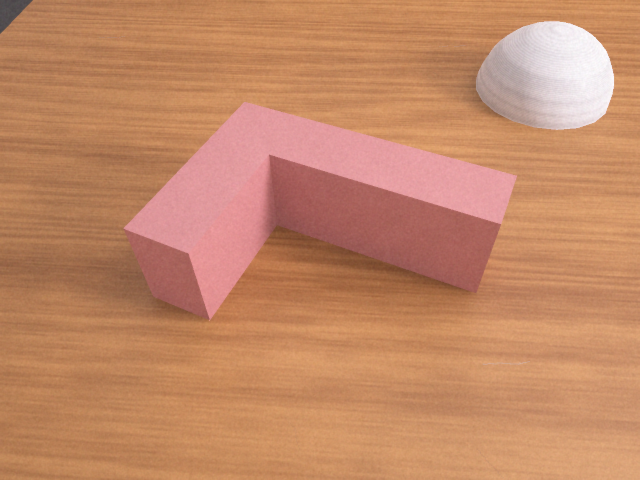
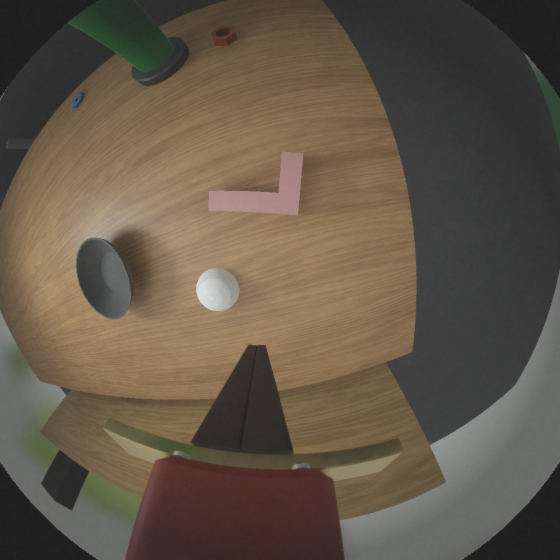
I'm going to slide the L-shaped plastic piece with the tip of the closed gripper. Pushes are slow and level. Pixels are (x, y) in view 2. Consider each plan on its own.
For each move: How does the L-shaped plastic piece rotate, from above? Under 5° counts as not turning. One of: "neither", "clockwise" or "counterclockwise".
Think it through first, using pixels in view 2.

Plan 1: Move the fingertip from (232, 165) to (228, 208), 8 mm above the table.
Center of mass: (265, 193)
Looking along the push, its line passes 42 mm right of the center of mass.
Pushing on the right turns it counterclockwise.
Answer: counterclockwise

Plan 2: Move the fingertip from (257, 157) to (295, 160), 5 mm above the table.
Center of mass: (265, 193)
Looking along the push, its line passes 43 mm left of the center of mass.
Pushing on the left turns it clockwise.
Answer: clockwise
